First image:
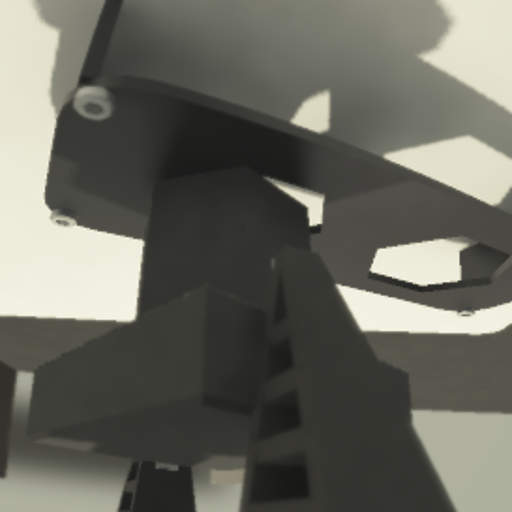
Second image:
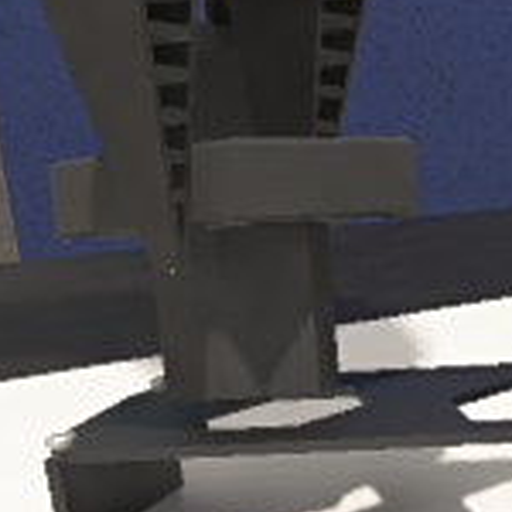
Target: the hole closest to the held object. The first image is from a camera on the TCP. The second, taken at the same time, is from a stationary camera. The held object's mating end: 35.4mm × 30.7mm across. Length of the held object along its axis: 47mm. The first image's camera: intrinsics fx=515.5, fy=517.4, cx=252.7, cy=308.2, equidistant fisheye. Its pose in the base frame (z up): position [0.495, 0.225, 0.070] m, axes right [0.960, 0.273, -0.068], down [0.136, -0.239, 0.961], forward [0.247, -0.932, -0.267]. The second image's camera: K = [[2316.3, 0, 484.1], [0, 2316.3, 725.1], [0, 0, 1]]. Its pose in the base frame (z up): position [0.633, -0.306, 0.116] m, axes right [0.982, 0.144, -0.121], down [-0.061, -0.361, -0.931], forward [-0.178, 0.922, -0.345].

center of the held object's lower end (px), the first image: [223, 218]
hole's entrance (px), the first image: [249, 213]
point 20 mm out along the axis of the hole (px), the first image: [242, 303]
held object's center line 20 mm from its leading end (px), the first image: [220, 307]
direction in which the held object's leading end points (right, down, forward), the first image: [0.00, -0.91, 0.41]
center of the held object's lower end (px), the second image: [254, 393]
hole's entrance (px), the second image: [283, 407]
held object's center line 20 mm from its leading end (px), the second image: [245, 289]
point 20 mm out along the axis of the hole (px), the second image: [268, 305]
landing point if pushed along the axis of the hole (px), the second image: [257, 408]
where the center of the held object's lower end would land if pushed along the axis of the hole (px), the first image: [224, 205]
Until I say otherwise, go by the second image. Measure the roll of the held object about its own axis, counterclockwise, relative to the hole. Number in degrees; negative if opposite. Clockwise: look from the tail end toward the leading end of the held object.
-21
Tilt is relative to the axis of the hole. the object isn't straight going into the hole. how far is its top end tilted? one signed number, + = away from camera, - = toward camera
+9°
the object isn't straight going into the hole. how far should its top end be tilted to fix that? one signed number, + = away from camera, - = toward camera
-9°
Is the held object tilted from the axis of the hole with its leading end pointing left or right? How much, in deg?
4° left
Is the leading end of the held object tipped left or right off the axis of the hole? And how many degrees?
4° left
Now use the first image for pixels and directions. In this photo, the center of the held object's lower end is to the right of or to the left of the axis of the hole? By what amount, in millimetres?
5.3 mm left
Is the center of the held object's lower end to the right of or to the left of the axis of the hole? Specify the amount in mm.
5.3 mm left
